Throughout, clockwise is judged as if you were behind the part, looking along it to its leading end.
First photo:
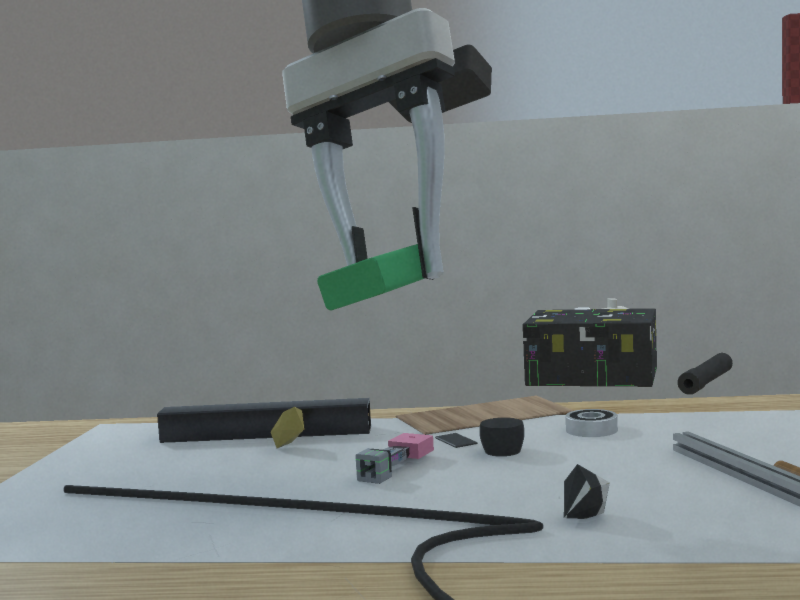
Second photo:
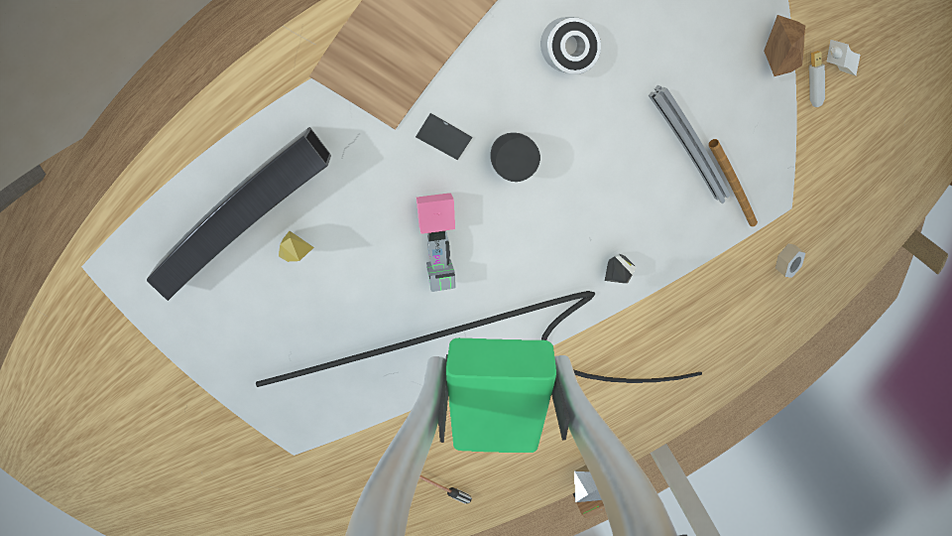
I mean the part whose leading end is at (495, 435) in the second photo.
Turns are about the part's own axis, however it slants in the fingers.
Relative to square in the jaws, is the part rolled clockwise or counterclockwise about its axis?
Clockwise
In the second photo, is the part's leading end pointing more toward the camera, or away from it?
Away
